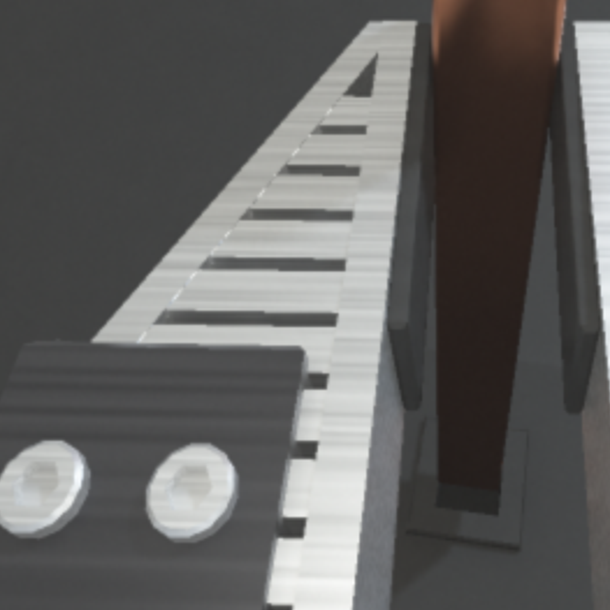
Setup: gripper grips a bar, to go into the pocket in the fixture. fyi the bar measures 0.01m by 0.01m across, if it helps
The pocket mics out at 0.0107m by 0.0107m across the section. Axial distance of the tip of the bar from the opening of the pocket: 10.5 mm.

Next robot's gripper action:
It's lined up and straight, so push it straight in.

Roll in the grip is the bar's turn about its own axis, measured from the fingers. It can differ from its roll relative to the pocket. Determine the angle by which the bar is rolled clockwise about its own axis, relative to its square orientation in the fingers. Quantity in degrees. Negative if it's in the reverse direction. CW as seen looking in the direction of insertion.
6
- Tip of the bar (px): [471, 454]
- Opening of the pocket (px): [470, 478]
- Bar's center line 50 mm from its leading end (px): [482, 296]
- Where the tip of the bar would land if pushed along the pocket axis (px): [470, 477]
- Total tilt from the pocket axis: 0 degrees
